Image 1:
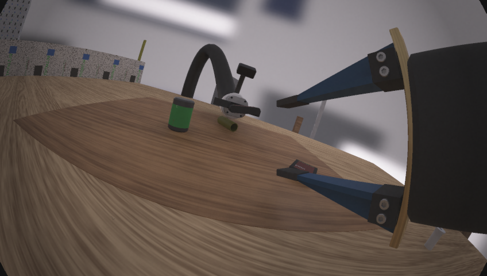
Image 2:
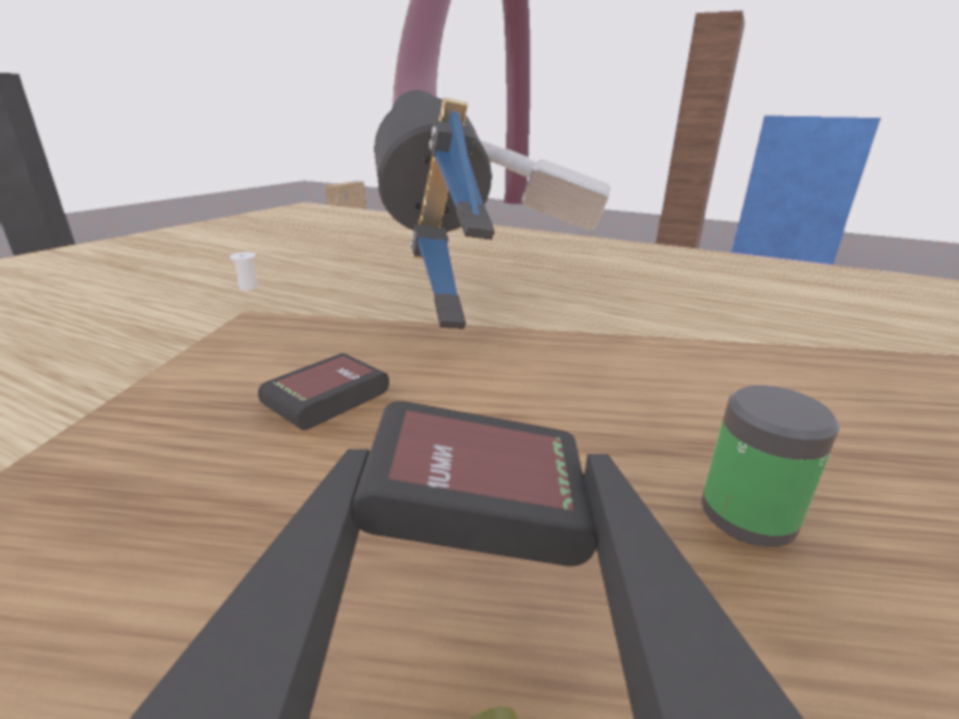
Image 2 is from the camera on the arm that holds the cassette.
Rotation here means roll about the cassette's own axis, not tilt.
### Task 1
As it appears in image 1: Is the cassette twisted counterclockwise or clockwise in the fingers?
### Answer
counterclockwise
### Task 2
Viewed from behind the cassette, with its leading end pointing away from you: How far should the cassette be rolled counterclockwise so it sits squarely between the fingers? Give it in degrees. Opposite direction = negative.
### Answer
11
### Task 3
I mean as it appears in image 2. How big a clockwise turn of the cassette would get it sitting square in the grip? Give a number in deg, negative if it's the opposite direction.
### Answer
-11
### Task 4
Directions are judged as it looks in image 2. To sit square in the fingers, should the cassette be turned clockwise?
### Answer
no
